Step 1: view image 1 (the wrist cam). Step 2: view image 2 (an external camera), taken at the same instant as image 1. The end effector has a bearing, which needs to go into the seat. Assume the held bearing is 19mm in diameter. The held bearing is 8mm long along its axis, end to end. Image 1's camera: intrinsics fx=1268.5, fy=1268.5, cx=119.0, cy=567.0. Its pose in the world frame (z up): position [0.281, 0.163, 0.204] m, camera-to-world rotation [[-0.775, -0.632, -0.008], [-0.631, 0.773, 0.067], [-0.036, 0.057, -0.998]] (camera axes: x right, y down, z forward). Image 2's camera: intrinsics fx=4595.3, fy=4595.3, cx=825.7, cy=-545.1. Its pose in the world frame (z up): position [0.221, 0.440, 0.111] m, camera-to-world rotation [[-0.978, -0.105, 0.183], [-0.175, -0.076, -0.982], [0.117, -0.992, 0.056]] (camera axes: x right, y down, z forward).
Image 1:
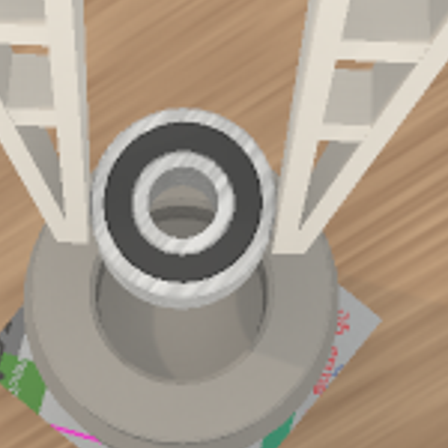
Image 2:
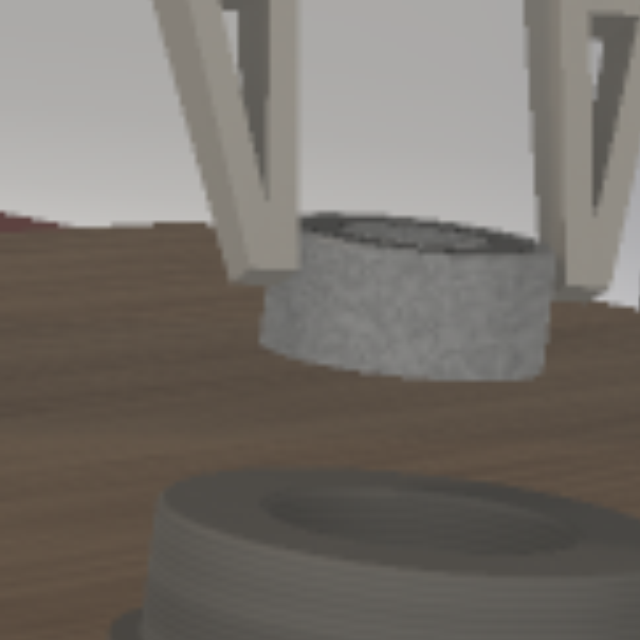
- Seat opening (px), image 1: (181, 291)
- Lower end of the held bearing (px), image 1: (181, 219)
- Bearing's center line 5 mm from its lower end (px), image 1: (182, 209)
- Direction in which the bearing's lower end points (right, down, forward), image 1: [0.04, -0.06, 1.00]
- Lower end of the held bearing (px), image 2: (401, 354)
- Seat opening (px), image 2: (422, 519)
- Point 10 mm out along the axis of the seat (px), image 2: (441, 366)
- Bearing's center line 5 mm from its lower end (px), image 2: (410, 279)
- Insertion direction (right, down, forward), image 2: [-0.12, 0.99, -0.06]
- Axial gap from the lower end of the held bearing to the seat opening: 10 mm
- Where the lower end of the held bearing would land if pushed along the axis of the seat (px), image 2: (384, 500)
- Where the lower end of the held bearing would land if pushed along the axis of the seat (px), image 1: (180, 237)

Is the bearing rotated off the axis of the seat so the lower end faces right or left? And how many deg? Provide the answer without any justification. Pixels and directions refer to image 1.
0.0°

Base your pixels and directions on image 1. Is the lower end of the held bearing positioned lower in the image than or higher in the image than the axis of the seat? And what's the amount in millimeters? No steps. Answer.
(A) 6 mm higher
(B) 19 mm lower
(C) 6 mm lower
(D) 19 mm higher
A

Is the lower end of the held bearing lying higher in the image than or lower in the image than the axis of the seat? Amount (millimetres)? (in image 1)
Higher, 6 mm

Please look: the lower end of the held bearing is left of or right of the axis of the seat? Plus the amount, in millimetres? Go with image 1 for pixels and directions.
0 mm
